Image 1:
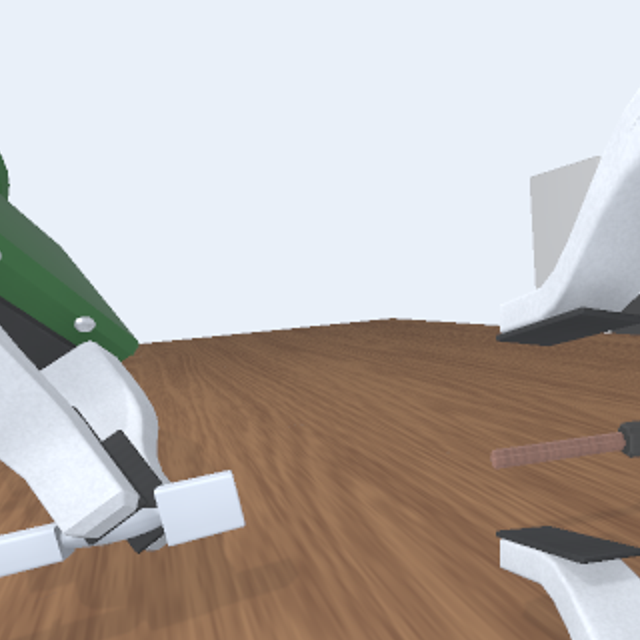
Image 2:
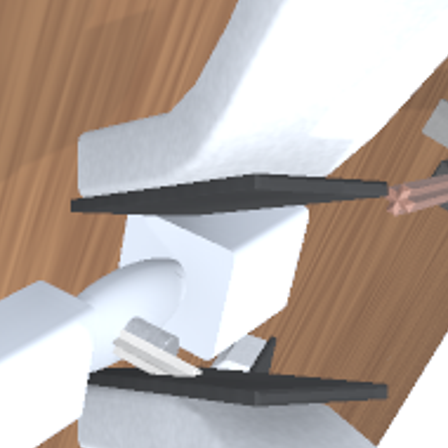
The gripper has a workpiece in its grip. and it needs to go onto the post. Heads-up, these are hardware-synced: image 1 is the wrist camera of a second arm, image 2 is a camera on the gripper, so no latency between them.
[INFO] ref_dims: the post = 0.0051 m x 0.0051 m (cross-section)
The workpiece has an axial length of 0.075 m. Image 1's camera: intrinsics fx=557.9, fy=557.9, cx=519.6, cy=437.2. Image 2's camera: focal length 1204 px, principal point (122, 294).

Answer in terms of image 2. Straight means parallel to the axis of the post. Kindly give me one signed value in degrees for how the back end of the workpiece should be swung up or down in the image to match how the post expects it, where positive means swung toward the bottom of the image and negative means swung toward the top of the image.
-10°
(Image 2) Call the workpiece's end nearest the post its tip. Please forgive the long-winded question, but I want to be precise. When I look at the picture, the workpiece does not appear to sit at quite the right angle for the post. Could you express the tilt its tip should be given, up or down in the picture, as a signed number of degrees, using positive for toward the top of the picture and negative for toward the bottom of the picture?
-10°
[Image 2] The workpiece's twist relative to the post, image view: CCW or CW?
CCW
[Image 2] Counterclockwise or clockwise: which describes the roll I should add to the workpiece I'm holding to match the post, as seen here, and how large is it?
Clockwise, 11°.
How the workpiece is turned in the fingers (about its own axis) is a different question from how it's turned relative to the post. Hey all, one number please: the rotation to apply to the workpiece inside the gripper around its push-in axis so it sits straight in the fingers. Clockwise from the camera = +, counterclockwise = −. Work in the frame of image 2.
-25°
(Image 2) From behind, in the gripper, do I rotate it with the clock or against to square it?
against
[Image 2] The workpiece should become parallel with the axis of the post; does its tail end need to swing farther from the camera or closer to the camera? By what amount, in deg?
Closer, 12 degrees
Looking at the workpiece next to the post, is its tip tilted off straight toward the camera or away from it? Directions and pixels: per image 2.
Its tip is tilted off toward the camera.
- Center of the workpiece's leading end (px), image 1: (238, 497)
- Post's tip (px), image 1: (491, 459)
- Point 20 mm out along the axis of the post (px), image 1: (420, 470)
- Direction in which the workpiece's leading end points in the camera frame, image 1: [0.86, -0.22, 0.46]
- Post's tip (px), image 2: (397, 200)
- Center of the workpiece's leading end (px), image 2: (248, 237)
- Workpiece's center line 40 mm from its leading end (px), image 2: (30, 366)
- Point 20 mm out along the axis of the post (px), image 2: (362, 208)
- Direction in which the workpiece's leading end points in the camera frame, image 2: [0.58, -0.33, 0.74]
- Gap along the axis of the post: 66.4 mm
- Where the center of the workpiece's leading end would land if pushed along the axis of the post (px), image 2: (397, 200)
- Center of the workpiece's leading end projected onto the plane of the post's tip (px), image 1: (491, 459)
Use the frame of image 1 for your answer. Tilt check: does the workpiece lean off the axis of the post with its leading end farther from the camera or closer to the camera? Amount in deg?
Farther, 14 degrees
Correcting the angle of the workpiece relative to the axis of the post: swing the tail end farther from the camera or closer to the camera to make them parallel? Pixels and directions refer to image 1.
Farther
